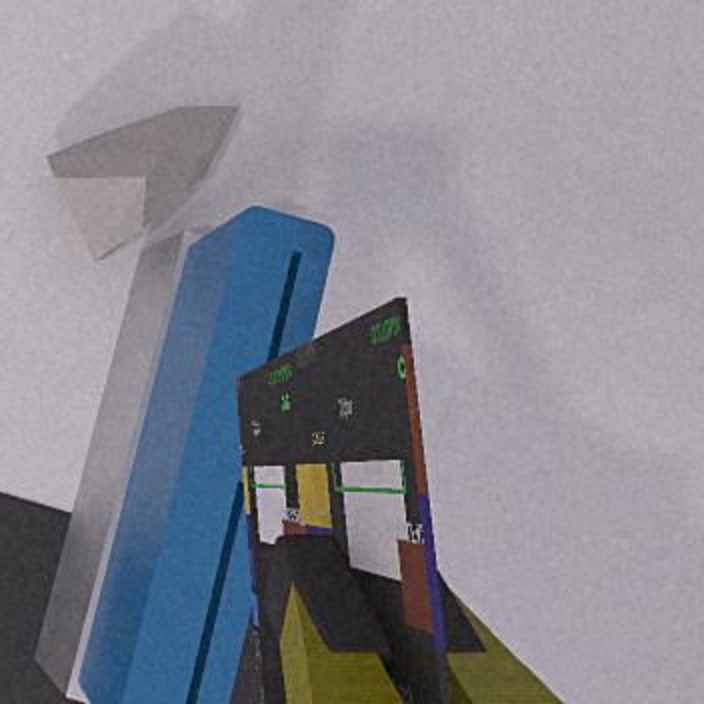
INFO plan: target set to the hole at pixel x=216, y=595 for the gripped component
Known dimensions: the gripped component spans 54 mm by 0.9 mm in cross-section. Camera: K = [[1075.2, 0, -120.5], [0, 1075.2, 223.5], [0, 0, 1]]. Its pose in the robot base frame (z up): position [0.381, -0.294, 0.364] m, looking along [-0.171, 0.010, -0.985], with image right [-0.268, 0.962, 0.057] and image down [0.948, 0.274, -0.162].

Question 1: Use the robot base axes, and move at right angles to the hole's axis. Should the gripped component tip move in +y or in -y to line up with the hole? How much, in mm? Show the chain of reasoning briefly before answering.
Move right ≈ 17.2 mm, along [-0.27, 0.96, 0.08]
Move down in the image ≈ 20.8 mm, along [0.96, 0.27, 0.02]
y: 17.2 × 0.96 + 20.8 × 0.27 = 22.1 mm
Final answer: 22.1 mm +y

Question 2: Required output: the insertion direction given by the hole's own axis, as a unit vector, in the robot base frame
[0.00, 0.08, -1.00]

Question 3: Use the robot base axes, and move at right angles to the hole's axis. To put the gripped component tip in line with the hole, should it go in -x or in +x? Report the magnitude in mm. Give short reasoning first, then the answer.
Move right ≈ 17.2 mm, along [-0.27, 0.96, 0.08]
Move down in the image ≈ 20.8 mm, along [0.96, 0.27, 0.02]
x: 17.2 × -0.27 + 20.8 × 0.96 = 15.3 mm
Final answer: 15.3 mm +x

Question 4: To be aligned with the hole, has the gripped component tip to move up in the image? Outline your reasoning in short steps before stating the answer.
Tip at (250, 542), hole at (216, 595)
Gap along the axis ≈ 85.0 mm
Pushed straight in, it lands at (140, 505)
Its miss has a component of 89.7 px up in the image
Scale that way ≈ 4.32 px/mm
Offset = 89.7 / 4.32 = 20.8 mm
Final answer: no

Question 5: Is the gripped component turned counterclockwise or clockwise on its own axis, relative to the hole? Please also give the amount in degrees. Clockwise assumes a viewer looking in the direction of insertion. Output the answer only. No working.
17° counterclockwise

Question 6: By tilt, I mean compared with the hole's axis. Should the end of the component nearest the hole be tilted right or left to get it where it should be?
left

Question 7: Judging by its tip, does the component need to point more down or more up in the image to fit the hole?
up

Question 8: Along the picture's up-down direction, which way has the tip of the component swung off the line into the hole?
Downward
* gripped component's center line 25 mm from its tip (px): (283, 552)
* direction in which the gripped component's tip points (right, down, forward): [0.14, 0.23, 0.96]
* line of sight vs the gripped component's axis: 11°
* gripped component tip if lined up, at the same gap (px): (366, 676)
